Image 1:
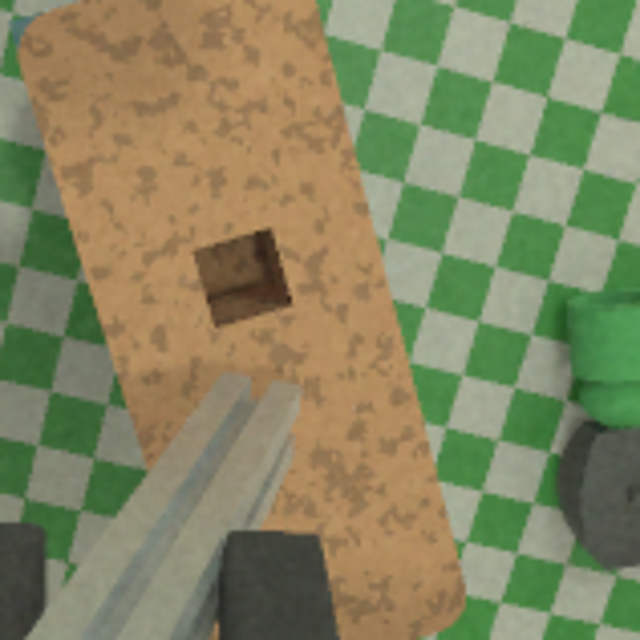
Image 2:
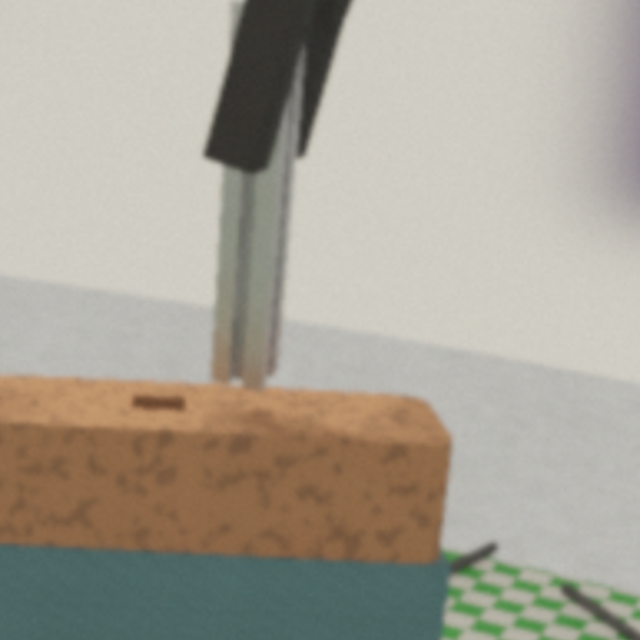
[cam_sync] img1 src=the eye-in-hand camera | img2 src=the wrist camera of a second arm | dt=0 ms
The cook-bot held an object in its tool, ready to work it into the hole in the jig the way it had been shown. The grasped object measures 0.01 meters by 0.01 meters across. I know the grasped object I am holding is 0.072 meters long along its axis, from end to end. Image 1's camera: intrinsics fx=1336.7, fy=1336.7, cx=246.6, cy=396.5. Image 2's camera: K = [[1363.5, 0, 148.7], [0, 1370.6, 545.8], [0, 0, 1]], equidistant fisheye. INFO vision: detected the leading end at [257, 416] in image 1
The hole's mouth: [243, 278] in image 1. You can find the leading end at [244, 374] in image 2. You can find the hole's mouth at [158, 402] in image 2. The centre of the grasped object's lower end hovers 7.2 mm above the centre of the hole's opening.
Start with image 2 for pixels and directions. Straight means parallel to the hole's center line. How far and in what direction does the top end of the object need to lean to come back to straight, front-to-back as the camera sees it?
17° away from the camera
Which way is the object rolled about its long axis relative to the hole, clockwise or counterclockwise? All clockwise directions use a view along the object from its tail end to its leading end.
Clockwise
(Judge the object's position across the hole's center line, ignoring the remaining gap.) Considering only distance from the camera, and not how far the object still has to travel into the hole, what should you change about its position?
Move it farther from the camera
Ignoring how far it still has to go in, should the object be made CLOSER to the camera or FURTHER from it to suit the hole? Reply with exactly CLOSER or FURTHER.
FURTHER
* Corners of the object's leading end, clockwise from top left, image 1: [222, 372], [302, 385], [292, 460], [214, 446]
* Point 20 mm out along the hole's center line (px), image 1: [259, 305]
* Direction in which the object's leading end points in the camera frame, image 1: [0.19, -0.30, 0.93]
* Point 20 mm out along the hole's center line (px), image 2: [163, 300]
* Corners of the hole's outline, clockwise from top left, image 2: [132, 394], [185, 397], [185, 411], [130, 408]
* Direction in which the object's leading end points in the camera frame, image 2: [-0.03, 0.79, 0.61]
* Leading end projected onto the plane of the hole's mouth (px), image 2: [242, 411]
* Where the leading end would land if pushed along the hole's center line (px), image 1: [252, 402]
